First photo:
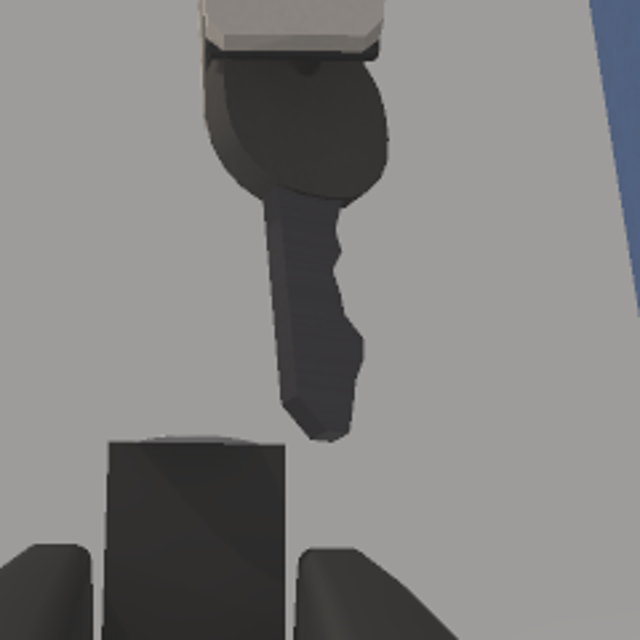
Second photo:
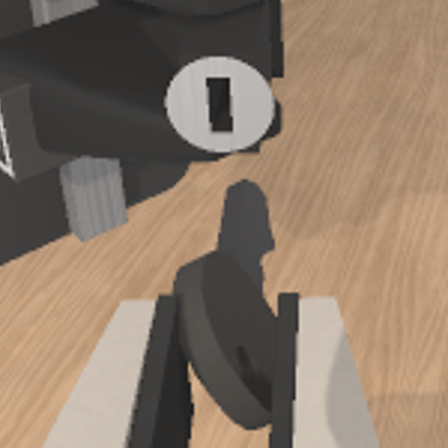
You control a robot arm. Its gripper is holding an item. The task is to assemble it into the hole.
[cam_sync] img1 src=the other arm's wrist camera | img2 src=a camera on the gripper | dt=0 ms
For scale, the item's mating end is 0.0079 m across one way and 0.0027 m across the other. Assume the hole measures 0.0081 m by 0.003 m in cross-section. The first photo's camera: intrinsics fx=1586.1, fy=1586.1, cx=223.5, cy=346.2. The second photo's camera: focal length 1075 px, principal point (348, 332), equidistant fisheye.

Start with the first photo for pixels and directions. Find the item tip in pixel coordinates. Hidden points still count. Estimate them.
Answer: (329, 436)
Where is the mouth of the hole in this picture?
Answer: (196, 457)
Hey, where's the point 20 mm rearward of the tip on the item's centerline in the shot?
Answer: (309, 231)
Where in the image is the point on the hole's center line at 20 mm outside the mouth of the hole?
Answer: (200, 241)
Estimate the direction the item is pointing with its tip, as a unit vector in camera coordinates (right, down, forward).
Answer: [0.07, 0.93, -0.36]
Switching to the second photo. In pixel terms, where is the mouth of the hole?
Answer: (219, 105)
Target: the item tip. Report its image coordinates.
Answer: (253, 195)
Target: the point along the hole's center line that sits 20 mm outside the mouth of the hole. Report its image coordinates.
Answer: (200, 189)
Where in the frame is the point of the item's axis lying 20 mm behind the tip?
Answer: (243, 278)
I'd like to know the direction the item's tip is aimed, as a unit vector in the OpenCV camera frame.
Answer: [-0.02, -0.58, 0.81]
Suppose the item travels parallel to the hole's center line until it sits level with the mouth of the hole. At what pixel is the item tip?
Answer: (255, 182)
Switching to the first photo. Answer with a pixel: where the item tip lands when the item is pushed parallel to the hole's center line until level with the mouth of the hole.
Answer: (330, 471)
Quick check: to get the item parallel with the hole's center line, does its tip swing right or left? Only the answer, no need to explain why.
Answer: left
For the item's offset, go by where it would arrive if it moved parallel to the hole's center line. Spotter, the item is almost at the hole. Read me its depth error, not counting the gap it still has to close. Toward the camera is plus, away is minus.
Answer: -4 mm
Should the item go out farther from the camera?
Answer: No
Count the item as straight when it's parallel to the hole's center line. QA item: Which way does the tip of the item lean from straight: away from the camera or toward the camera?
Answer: The tip leans 1.5° toward the camera.
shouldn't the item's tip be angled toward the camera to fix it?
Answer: no
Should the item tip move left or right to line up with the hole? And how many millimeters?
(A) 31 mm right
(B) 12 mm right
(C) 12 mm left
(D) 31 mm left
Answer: C
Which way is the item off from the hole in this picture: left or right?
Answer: right
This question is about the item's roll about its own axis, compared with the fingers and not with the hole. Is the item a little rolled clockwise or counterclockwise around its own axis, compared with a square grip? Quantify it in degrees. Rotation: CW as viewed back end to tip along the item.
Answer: 28.7° counterclockwise
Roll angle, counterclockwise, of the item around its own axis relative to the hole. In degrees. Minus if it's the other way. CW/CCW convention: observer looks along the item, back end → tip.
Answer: 28.6
